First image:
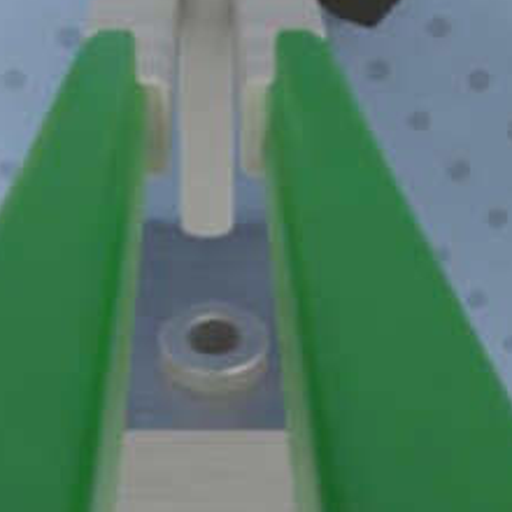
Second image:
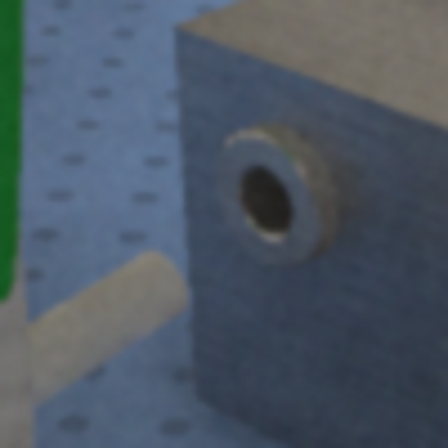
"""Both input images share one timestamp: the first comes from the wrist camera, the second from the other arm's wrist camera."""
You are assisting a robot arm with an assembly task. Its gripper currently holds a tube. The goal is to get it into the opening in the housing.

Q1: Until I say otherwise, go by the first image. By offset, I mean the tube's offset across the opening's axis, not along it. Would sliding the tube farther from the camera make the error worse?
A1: Yes

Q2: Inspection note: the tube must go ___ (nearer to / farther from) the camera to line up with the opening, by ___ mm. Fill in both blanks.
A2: Nearer to, 2.9 mm

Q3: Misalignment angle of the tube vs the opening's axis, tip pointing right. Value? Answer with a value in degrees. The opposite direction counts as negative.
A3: 0

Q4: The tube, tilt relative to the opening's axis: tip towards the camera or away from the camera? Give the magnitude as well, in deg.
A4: towards, 6°
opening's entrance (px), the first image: (213, 334)
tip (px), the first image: (206, 224)
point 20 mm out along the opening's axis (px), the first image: (214, 211)
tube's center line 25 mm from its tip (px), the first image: (205, 51)
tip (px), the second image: (163, 282)
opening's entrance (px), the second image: (264, 202)
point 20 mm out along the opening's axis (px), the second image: (127, 267)
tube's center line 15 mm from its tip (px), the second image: (56, 350)
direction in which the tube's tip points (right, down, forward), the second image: [0.63, -0.54, 0.56]
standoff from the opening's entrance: 16.2 mm
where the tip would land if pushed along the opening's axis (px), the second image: (272, 229)
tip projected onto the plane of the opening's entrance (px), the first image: (207, 321)
